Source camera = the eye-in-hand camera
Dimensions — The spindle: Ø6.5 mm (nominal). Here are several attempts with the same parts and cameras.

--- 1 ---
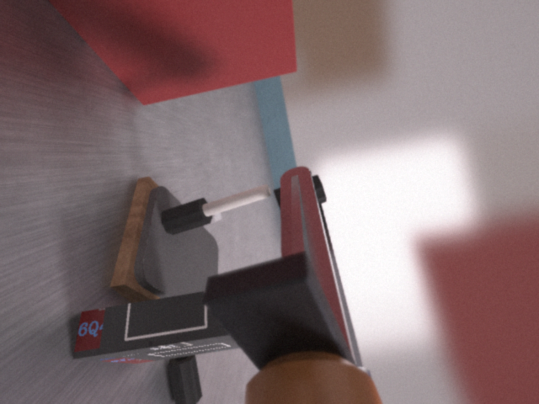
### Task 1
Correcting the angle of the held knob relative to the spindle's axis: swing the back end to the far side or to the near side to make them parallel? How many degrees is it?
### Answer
10° to the near side
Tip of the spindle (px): (269, 189)
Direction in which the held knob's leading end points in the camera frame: [-0.94, 0.33, 0.04]

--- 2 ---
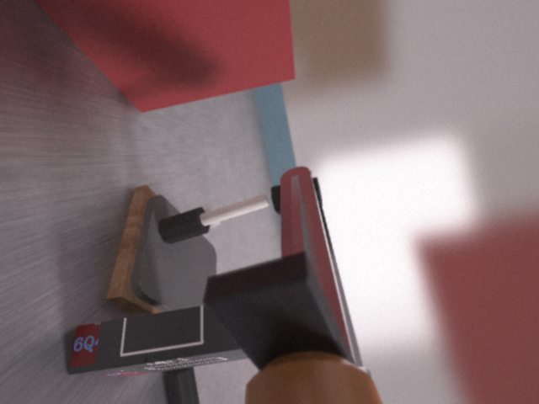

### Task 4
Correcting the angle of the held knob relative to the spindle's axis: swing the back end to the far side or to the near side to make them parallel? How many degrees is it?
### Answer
1° to the far side
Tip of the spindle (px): (267, 199)
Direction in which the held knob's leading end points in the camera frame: [-0.95, 0.19, 0.23]

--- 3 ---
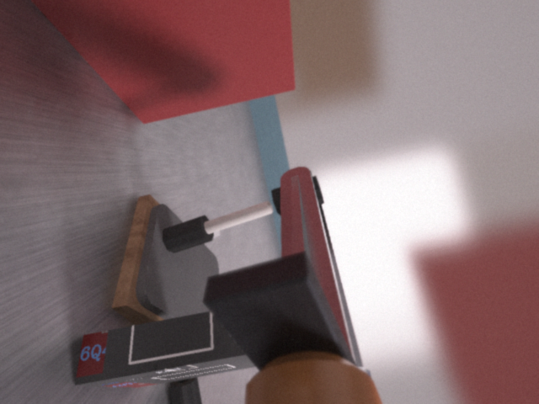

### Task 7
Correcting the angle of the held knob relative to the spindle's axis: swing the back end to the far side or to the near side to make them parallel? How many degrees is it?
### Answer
2° to the far side
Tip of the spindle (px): (271, 206)
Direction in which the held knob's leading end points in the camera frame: [-0.93, 0.29, 0.21]

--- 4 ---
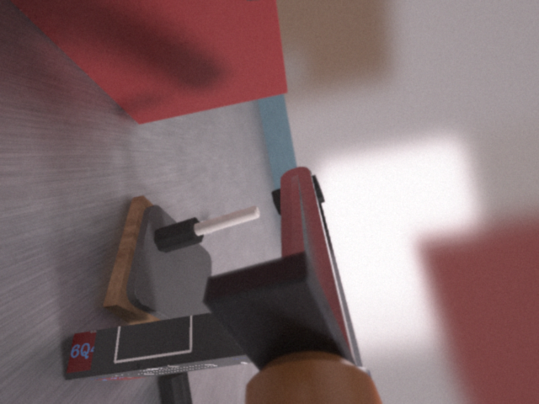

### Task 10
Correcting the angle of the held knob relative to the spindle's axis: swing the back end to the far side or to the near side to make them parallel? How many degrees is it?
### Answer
0°

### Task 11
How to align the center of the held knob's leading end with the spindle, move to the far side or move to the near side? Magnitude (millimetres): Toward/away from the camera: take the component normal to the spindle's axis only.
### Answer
3.9 mm to the far side
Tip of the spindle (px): (258, 211)
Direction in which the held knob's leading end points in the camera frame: [-0.91, 0.35, 0.22]

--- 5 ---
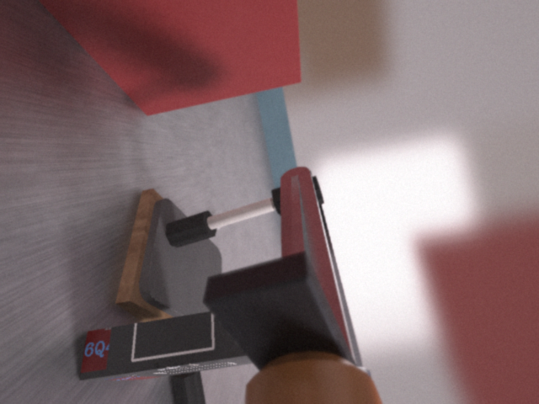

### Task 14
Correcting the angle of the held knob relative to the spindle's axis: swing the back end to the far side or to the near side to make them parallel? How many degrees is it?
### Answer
0°
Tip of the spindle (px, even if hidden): (274, 203)
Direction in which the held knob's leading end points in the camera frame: [-0.93, 0.29, 0.21]

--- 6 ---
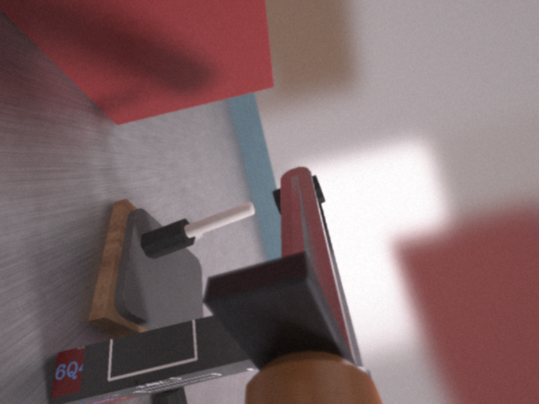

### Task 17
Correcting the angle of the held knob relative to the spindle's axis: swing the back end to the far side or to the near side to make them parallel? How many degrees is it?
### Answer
0°
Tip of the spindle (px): (253, 207)
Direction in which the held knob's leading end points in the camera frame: [-0.93, 0.34, 0.14]

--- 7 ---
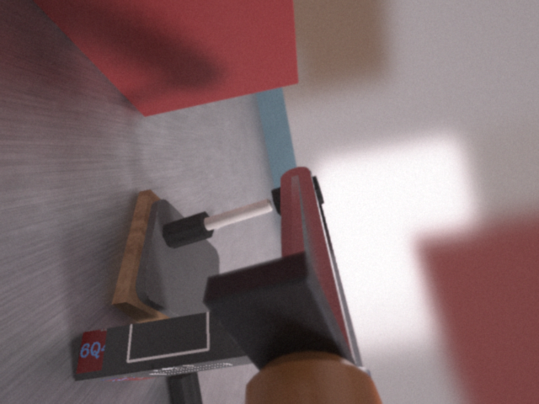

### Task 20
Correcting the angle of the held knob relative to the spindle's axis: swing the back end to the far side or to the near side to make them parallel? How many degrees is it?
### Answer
0°
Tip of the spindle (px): (271, 204)
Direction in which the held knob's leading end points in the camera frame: [-0.93, 0.29, 0.21]

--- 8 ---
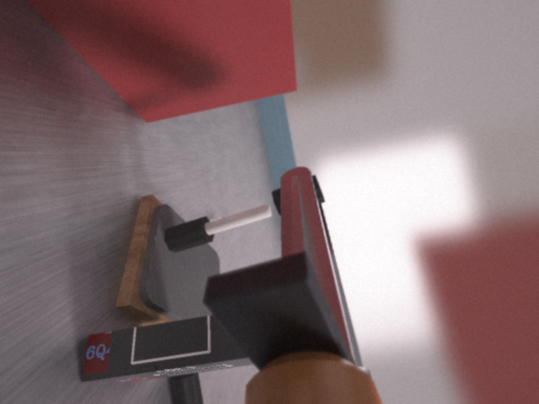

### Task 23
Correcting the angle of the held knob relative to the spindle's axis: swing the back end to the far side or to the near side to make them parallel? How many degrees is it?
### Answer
0°
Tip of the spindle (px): (270, 209)
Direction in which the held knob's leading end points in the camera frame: [-0.91, 0.35, 0.21]
